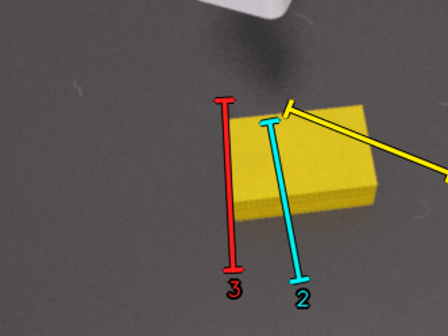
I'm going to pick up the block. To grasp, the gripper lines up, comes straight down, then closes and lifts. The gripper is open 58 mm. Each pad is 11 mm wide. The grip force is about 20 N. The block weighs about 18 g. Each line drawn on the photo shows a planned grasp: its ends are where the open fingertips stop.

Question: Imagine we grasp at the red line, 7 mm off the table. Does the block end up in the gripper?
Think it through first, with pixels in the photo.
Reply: Open fingertips: [224, 100] and [233, 270]
Way in: clear.
The fingers overlap it by 9 mm from their tips.
Width at the pads: 27 mm
Once gripped, the pads press on it head-on.
Weight: about 18 g
Center of mass: [299, 162], 21 mm horizontally from the middle of where it's gripped
The pads can hold that.
Answer: Yes.
